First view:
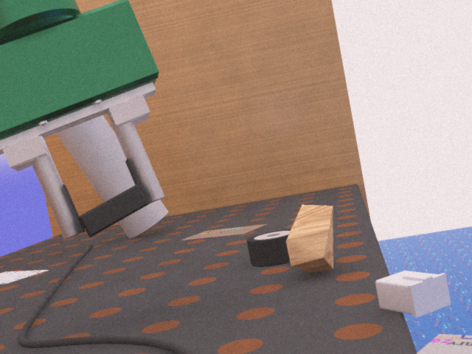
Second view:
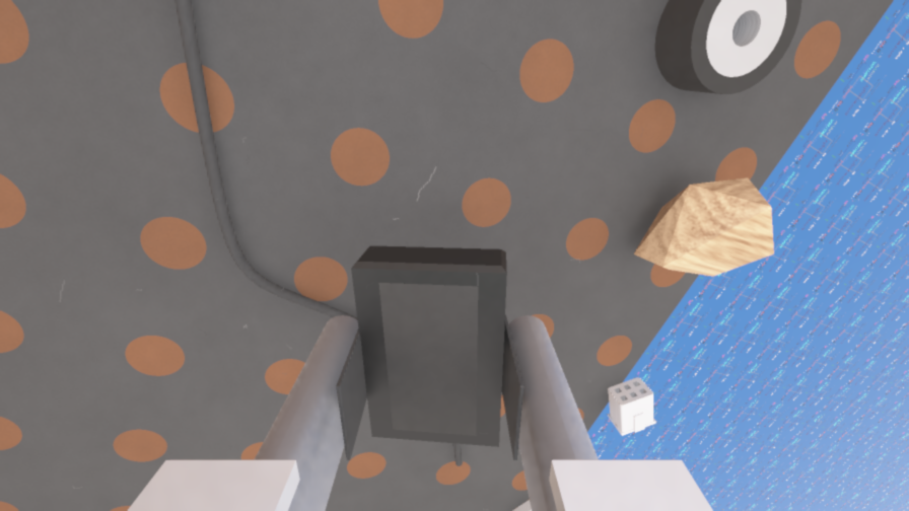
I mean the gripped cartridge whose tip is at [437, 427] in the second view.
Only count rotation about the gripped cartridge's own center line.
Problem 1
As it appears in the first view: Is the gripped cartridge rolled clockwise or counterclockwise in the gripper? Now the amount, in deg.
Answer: 6° counterclockwise

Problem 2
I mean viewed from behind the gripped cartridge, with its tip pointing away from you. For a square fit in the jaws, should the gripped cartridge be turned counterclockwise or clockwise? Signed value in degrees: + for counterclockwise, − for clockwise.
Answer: 6

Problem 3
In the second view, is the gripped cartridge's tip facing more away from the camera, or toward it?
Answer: Away

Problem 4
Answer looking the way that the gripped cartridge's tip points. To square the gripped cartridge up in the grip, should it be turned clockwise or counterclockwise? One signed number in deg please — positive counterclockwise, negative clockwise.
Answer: 6

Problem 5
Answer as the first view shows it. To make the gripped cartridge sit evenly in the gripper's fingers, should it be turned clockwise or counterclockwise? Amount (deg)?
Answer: 6° clockwise
